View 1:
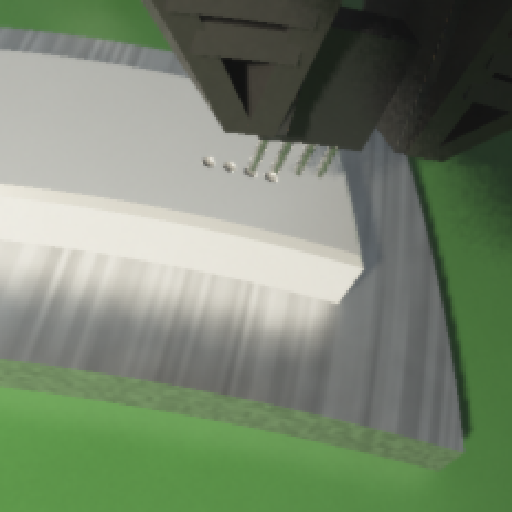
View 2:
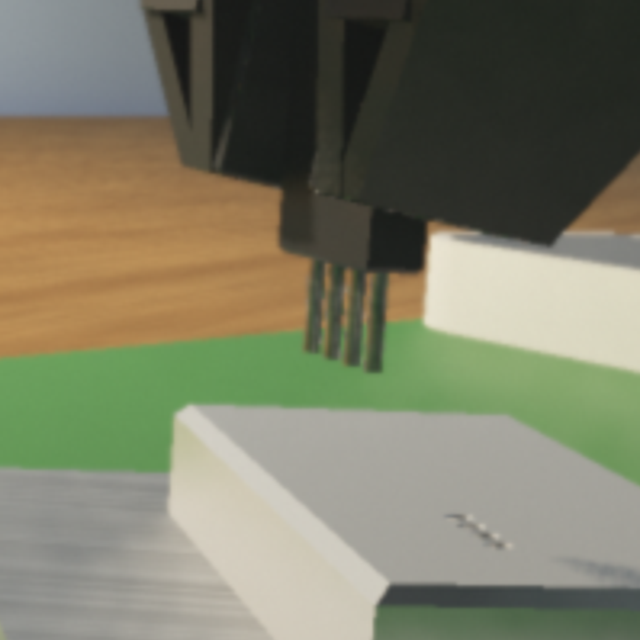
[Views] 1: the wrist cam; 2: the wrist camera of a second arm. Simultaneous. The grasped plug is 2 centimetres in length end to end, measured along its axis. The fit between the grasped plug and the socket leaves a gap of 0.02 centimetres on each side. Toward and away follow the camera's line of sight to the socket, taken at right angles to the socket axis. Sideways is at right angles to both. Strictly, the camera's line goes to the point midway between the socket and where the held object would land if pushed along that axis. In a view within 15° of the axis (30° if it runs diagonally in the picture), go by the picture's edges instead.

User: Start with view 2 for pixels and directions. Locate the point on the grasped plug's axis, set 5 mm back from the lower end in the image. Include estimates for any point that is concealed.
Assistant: (347, 273)
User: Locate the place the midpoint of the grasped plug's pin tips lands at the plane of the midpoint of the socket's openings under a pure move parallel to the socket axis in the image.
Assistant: (328, 531)
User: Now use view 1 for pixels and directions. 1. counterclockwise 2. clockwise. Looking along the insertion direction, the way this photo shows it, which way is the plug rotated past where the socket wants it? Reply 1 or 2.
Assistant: 1
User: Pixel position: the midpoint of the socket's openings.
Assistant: (240, 169)
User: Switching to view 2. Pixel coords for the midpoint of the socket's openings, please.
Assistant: (477, 530)
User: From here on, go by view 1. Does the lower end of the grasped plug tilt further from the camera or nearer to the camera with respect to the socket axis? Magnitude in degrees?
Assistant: 0°
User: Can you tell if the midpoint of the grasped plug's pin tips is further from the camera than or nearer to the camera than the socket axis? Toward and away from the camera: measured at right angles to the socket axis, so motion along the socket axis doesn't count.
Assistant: nearer
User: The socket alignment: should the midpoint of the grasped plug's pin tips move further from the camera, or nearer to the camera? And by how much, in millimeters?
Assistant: 8.2 mm further
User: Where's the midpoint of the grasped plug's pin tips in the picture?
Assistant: (286, 171)
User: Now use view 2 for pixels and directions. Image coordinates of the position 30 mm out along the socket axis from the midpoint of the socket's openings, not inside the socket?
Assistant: (521, 8)
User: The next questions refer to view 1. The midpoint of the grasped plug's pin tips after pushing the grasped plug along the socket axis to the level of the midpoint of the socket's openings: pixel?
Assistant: (257, 229)
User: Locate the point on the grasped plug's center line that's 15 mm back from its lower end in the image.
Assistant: (338, 62)
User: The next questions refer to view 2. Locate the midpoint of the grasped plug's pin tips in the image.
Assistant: (341, 361)
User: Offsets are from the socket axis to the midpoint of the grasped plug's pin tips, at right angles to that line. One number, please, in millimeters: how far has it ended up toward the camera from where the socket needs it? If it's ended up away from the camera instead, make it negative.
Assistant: +3.8 mm
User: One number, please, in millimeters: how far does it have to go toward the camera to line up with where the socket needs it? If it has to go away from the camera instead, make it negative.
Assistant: -3.8 mm
